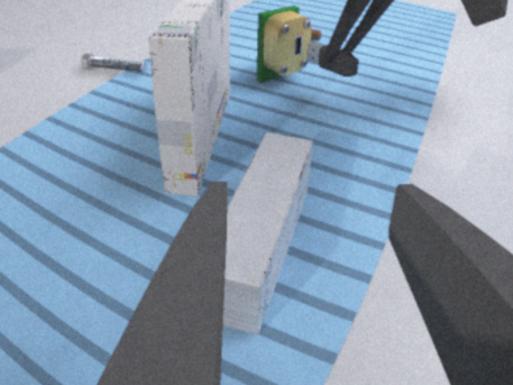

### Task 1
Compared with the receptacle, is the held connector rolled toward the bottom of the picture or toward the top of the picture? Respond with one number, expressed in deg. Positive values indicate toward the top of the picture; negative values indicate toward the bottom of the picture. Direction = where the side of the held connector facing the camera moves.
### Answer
2
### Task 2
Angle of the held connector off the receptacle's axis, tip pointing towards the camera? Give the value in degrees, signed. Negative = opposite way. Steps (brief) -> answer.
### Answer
Tip at (308, 51)
30 mm back along its center line: (345, 64)
If it were straight, that would be at (342, 67)
The difference has a component of 1.8 px further from the camera
At about 0.96 px/mm, that's 1.8 / 0.96 = 1.9 mm
Its rear end leans asin(1.9 / 30) = 4° that way, so its tip points nearer to the camera
=> 4
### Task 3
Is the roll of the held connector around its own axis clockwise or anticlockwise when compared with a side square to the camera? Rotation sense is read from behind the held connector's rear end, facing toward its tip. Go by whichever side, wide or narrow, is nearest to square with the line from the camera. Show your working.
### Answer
Across its tip, its midline runs from (308, 59) to (309, 42)
Square to the camera, that would run from (305, 59) to (312, 42)
So it's rolled about 25° anticlockwise
=> anticlockwise
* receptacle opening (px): (298, 45)
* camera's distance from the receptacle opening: 29.9 cm
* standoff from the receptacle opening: 10.4 mm
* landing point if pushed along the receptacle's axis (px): (298, 45)
